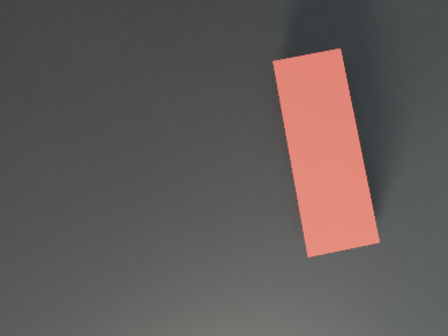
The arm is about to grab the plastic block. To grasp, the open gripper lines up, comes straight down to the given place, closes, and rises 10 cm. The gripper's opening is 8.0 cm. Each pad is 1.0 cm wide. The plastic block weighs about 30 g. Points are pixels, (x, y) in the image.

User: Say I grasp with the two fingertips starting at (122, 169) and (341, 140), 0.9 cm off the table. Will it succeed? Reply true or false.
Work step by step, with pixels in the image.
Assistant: Way in: a finger hits the plastic block at (354, 125).
Answer: false
